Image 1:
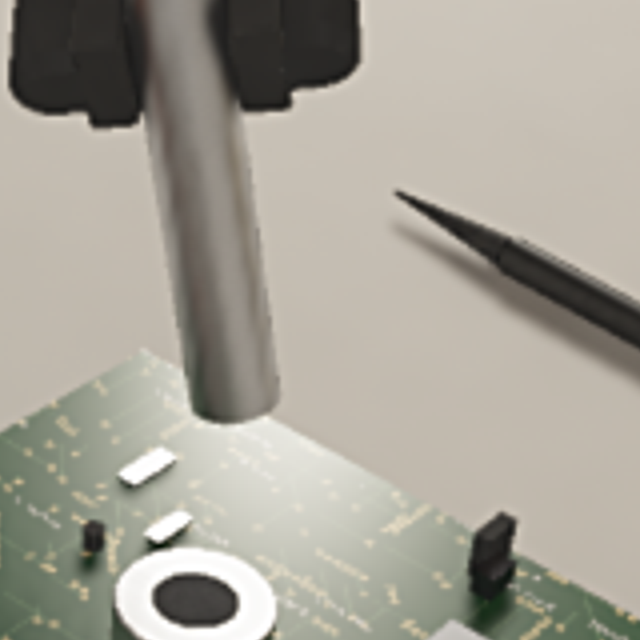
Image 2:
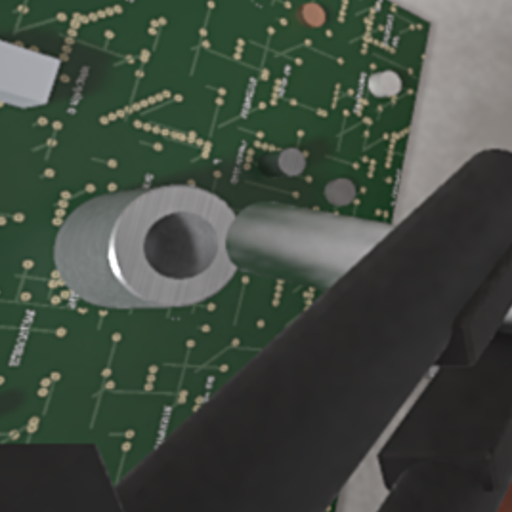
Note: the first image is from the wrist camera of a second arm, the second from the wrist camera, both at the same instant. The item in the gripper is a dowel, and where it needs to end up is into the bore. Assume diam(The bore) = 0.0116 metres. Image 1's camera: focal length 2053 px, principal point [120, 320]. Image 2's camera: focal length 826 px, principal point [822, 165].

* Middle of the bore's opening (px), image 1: [195, 600]
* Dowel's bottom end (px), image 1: [235, 399]
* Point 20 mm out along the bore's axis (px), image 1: [210, 471]
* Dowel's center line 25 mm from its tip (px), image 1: [207, 215]
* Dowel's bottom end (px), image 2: [262, 237]
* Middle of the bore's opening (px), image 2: [182, 245]
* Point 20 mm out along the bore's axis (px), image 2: [260, 240]
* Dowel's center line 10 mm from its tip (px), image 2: [311, 247]
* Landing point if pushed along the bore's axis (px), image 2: [150, 245]
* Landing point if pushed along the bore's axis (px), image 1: [214, 579]
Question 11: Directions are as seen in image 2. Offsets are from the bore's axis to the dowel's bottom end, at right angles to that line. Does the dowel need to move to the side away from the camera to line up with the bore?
Yes
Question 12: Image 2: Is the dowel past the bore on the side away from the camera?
No
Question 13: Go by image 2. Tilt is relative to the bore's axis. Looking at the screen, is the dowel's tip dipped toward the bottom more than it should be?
No
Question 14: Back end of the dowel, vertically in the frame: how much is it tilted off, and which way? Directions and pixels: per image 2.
12°, down
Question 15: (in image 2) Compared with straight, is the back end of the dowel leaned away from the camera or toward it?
Away from the camera
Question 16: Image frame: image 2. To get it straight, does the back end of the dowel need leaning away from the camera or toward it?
Toward the camera
